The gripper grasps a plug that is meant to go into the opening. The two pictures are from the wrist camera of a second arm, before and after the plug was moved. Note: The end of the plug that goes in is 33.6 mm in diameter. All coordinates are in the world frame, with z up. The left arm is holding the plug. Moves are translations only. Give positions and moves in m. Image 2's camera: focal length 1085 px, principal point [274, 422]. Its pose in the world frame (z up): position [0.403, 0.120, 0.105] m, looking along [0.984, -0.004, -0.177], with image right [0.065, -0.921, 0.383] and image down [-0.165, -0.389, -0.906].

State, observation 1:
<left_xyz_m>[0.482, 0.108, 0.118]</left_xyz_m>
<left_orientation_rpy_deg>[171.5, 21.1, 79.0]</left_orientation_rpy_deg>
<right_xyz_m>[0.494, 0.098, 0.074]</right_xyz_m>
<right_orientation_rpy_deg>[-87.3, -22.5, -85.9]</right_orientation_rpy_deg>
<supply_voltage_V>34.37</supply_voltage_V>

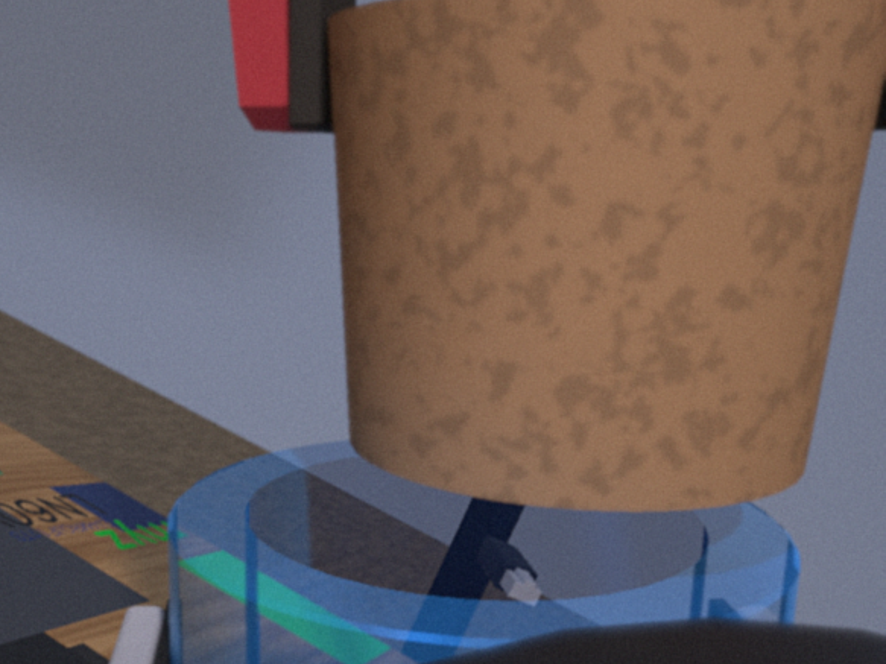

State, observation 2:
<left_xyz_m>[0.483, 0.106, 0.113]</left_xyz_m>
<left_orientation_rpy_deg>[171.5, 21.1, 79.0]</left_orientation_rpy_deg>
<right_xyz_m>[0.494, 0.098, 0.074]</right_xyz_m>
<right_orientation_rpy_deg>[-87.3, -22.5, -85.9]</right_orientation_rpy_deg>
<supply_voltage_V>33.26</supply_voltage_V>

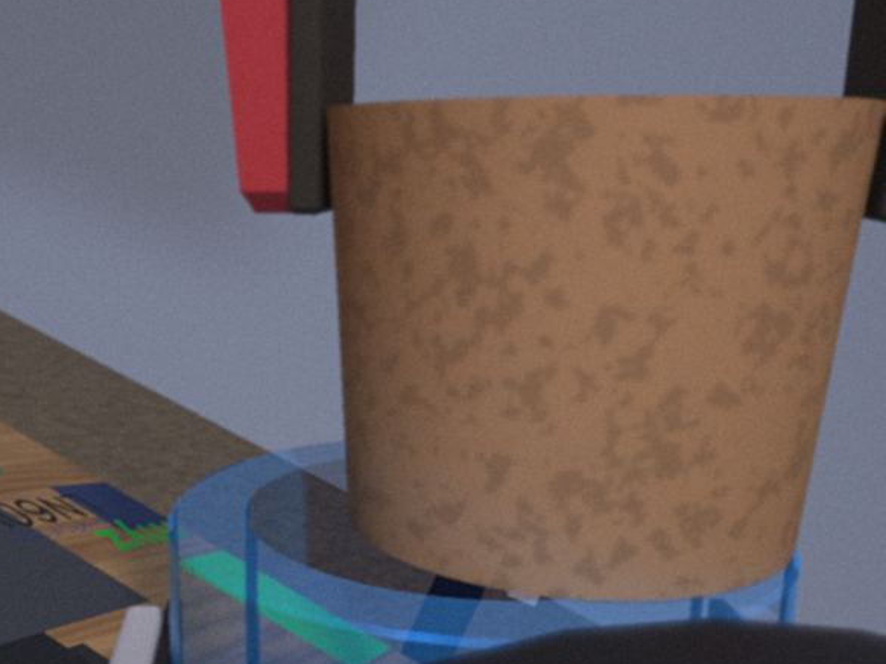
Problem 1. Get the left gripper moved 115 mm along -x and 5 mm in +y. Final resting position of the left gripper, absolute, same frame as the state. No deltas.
[0.368, 0.111, 0.113]

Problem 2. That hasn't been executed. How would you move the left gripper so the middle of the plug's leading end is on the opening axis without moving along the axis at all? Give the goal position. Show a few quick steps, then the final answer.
Now at [0.483, 0.106, 0.113]
Move by [0.001, 0.006, -0.002]
x: 0.483 + 0.001 = 0.484
y: 0.106 + 0.006 = 0.112
z: 0.113 - 0.002 = 0.111
=> [0.484, 0.112, 0.111]
